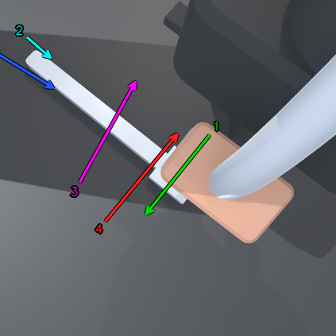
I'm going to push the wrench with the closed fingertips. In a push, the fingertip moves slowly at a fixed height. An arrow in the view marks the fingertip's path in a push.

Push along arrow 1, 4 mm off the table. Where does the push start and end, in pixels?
From (209, 135) to (146, 213)

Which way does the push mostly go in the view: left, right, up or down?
down

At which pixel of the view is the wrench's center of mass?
(117, 126)

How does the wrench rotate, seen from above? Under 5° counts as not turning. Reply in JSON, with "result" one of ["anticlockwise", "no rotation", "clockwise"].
{"result": "clockwise"}
